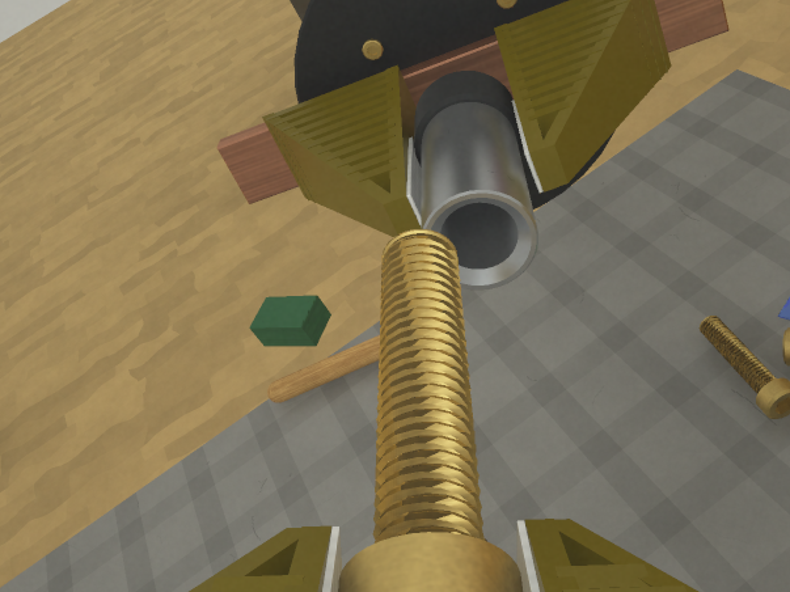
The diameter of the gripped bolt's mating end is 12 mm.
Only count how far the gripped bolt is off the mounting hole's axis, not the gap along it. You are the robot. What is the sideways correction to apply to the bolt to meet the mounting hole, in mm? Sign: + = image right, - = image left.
+9.7 mm
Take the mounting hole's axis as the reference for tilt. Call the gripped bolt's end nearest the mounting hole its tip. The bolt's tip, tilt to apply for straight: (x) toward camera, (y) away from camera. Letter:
y
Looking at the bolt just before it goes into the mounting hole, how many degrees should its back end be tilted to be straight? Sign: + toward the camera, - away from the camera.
+7°
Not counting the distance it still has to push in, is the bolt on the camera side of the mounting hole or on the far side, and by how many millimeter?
On the camera side, 4.7 mm.
